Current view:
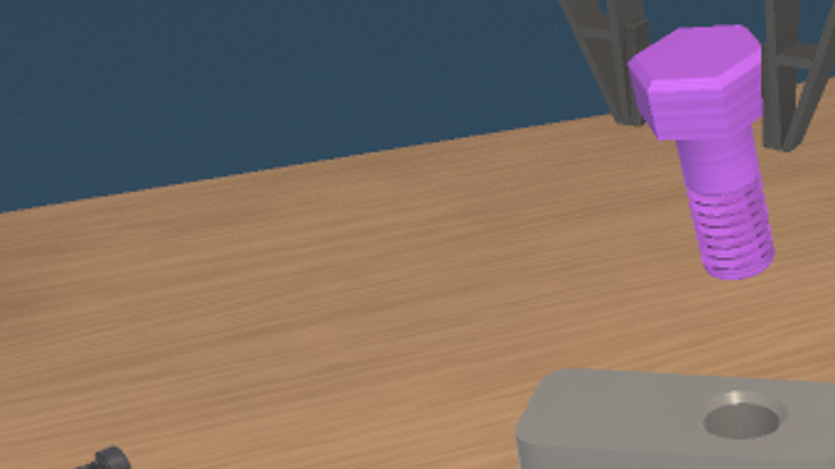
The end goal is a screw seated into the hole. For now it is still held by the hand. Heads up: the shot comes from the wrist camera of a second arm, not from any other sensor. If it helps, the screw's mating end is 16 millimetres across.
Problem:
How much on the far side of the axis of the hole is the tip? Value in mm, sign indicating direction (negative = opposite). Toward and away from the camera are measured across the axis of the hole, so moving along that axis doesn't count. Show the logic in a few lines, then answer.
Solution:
Tip at (739, 261), hole at (741, 414)
Gap along the axis ≈ 37.5 mm
Pushed straight in, it lands at (743, 412)
Its miss has a component of 2.6 px farther from the camera
Scale that way ≈ 2.22 px/mm
Offset = 2.6 / 2.22 = 1.2 mm
=> +1.2
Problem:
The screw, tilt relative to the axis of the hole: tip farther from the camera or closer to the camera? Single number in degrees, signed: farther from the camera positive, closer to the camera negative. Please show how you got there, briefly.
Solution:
If it were straight, the screw would be seen about 66° from end-on
It's seen about 58° from end-on
Its tail end leans 66 - 58 = 8° closer to the camera, so its tip points farther from the camera
=> +8
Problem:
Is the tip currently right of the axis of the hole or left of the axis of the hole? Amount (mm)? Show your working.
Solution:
Tip at (739, 261), hole at (741, 414)
Gap along the axis ≈ 37.5 mm
Pushed straight in, it lands at (743, 412)
Its miss has a component of 2.5 px right
Scale that way ≈ 4.36 px/mm
Offset = 2.5 / 4.36 = 0.6 mm
=> 0.6 mm right
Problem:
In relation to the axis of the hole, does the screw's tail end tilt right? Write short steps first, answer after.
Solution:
Tip at (739, 261)
30 mm back along its center line: (713, 133)
If it were straight, that would be at (735, 123)
The difference has a component of 22.0 px left
At about 4.98 px/mm, that's 22.0 / 4.98 = 4.4 mm
Its tail end leans asin(4.4 / 30) = 8° that way, so its tip points right
=> no
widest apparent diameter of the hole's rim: 76 px
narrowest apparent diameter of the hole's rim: 39 px
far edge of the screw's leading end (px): (738, 243)
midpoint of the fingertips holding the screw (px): (707, 133)
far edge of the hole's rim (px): (740, 395)
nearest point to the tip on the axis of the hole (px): (736, 263)
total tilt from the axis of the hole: 12°
